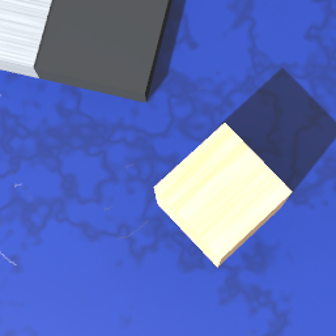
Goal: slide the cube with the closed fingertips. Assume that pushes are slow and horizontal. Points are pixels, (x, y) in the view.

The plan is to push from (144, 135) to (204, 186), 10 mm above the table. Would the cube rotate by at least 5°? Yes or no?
No
